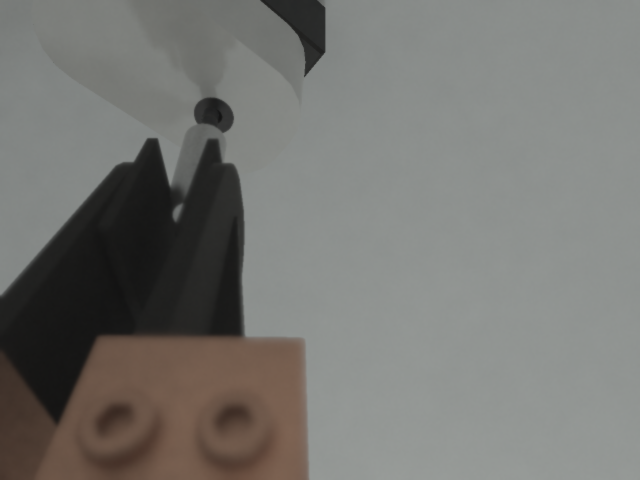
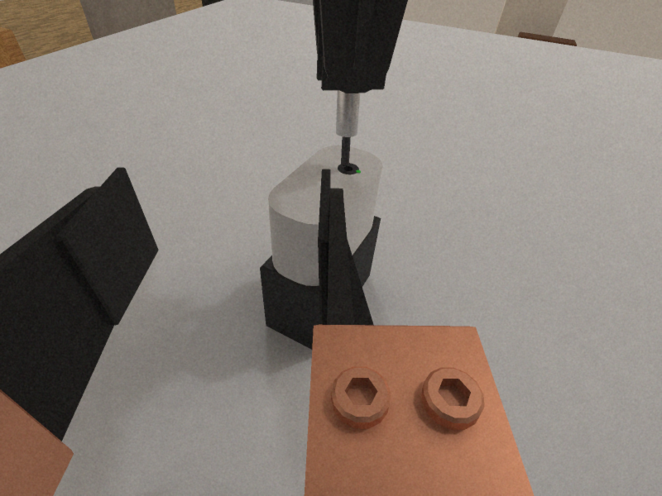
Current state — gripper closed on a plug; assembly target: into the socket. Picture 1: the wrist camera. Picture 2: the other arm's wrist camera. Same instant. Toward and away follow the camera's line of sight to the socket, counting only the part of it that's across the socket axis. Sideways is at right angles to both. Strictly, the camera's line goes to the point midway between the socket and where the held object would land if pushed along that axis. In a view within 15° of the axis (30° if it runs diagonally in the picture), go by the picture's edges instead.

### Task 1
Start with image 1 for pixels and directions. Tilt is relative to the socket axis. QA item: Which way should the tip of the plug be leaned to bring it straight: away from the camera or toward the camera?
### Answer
The tip should be leaned 3° toward the camera.
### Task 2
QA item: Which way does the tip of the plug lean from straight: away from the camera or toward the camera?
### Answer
The tip leans 3° away from the camera.
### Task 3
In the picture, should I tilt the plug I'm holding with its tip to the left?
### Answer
No
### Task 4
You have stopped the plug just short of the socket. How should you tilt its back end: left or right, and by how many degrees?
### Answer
Left, 4°
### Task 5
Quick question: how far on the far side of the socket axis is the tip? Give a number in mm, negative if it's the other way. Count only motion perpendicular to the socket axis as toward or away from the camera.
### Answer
-1.5
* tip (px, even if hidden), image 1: (211, 113)
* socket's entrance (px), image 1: (213, 116)
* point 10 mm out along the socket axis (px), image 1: (205, 137)
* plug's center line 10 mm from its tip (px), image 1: (207, 133)
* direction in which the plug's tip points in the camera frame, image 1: [-0.08, -0.65, 0.76]
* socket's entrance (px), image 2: (348, 168)
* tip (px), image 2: (344, 164)
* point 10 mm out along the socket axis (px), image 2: (350, 147)
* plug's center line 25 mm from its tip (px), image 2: (348, 105)
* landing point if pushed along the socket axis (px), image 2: (344, 168)
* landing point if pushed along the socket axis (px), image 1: (212, 109)
